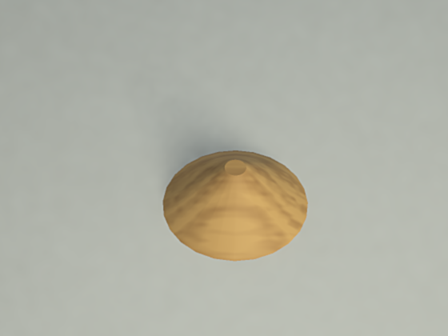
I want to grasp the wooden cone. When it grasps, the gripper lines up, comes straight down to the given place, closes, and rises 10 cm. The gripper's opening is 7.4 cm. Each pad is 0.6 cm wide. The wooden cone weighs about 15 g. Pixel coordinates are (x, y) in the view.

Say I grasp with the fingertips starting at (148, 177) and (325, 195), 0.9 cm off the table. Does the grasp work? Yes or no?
No
